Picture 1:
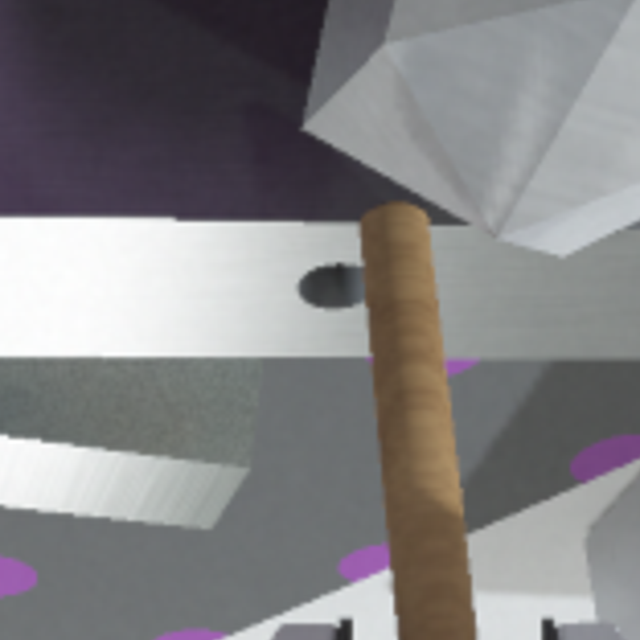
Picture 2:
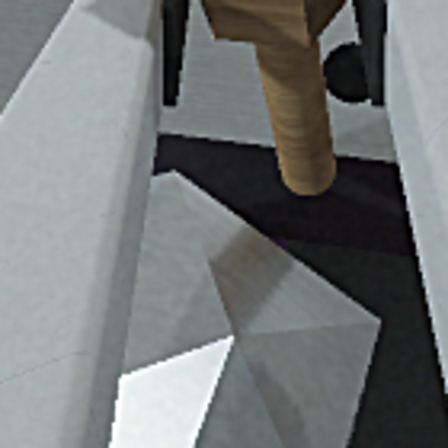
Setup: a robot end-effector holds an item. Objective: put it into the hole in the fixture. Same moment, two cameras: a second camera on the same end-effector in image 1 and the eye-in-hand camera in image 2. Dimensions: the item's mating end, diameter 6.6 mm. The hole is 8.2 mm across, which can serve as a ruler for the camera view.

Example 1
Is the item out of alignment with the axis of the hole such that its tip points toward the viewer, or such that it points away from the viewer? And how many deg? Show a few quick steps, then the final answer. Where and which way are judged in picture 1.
Tip at x=392, y=217
30 mm back along its center line: x=423, y=501
If it were straight, that would be at x=422, y=496
The difference has a component of 5.8 px away from the viewer
At about 5.33 px/mm, that's 5.8 / 5.33 = 1.1 mm
Its back end leans asin(1.1 / 30) = 2° that way, so its tip points toward the viewer
So: 2° toward
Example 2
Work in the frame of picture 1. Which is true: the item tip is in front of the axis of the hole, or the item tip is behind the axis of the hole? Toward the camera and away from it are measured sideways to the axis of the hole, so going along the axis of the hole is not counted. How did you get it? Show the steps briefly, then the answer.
Picture 1: tip at x=392, y=217, hole at x=336, y=286
Picture 2: tip at x=309, y=170, hole at x=353, y=72
Let g be the gap along the axis, d the offset away from picture 1's camera, and s the offset to the right in picture 1
s ≈ 6.2 mm
In picture 1 it looks -6.3 mm out along the axis: 0.82 g + 0.58 d - 0.01 s = -6.3
In picture 2 it looks -10.9 mm out along the axis: 0.39 g + 0.92 d + 0.02 s = -10.9
Solving: g = 1.2 mm, d = -12.5 mm
So: in front
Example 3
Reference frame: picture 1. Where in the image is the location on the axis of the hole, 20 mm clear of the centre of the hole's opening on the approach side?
x=349, y=457
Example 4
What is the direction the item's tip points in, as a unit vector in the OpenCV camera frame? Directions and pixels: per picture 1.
[-0.10, -0.86, 0.51]
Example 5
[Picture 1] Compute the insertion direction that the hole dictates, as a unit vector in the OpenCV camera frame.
[-0.10, -0.84, 0.54]
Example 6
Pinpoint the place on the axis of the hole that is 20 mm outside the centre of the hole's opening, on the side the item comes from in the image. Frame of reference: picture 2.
x=347, y=2
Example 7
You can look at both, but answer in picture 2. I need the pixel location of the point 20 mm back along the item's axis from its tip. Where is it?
x=296, y=100
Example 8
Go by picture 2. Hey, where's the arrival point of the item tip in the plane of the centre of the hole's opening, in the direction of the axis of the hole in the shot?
x=309, y=174
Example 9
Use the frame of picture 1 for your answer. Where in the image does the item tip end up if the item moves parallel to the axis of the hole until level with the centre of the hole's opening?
x=391, y=206
